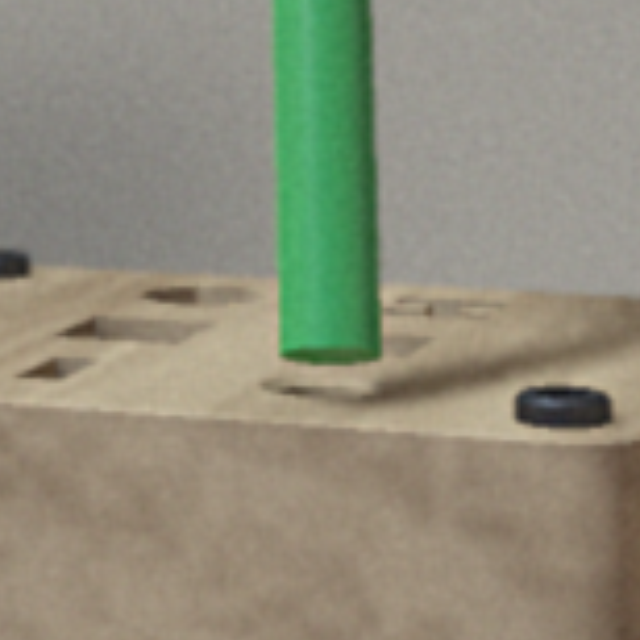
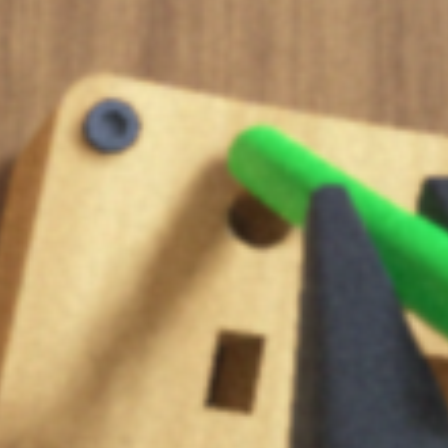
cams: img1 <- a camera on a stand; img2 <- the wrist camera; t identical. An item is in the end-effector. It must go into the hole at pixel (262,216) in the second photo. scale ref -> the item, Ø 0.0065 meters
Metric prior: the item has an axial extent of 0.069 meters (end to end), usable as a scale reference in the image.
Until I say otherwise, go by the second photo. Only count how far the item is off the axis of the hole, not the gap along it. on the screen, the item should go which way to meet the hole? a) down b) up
a
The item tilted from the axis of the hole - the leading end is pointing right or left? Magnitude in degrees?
Left, 2.1 degrees
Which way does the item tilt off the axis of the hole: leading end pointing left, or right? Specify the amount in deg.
Left, 2.1 degrees
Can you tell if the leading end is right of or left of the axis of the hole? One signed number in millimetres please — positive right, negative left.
-1
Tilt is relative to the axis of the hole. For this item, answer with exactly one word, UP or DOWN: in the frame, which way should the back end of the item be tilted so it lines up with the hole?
UP
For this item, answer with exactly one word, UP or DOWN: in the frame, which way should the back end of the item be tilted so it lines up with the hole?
UP
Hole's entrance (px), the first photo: [323, 385]
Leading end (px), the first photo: [330, 356]
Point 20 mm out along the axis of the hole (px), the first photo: [319, 88]
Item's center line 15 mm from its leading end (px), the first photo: [325, 133]
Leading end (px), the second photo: [259, 155]
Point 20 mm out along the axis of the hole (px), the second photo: [317, 187]
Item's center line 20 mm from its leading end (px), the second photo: [321, 200]
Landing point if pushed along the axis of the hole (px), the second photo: [251, 160]
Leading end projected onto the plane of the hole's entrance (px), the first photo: [331, 403]
